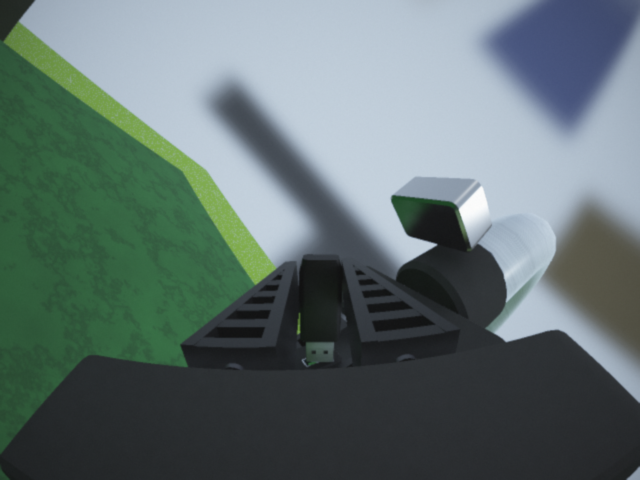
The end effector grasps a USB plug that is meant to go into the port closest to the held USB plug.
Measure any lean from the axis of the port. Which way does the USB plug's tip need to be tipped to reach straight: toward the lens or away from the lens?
Away from the lens, by 2°.
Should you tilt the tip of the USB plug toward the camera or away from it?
away
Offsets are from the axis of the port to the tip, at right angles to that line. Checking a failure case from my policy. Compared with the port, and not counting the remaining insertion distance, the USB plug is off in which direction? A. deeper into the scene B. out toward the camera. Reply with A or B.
B
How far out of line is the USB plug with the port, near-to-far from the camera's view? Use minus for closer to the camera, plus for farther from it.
-2.7 mm
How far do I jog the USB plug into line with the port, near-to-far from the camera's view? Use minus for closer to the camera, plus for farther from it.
+2.7 mm
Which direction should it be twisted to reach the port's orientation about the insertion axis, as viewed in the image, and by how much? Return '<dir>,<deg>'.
counterclockwise,26
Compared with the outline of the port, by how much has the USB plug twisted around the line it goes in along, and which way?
Clockwise, 26°.
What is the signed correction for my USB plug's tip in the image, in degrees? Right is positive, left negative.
5°
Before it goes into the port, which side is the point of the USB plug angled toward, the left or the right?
It's angled toward the left.
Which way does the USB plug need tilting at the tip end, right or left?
Right
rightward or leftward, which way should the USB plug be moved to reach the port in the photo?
leftward
